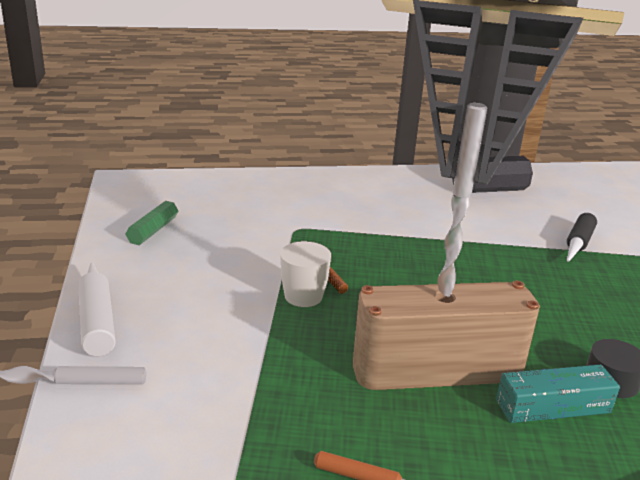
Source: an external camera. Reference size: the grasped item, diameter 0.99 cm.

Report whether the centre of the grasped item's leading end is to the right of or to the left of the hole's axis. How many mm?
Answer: Left, 1 mm
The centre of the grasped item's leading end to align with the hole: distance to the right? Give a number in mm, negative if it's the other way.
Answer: +1
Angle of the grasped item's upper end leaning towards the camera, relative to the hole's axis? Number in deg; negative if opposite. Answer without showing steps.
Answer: -1
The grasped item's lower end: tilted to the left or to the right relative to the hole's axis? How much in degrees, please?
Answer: Left, 1 degree
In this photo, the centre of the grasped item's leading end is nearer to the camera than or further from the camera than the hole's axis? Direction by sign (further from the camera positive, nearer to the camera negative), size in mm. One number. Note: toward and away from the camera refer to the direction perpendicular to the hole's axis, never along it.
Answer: -1
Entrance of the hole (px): (445, 296)
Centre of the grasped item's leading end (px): (444, 292)
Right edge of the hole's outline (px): (454, 298)
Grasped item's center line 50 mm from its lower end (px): (458, 212)
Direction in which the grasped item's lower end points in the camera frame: [-0.07, 0.89, 0.46]
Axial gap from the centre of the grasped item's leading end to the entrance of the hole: 4 mm
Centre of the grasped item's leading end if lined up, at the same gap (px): (445, 291)
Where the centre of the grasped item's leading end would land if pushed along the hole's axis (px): (443, 297)
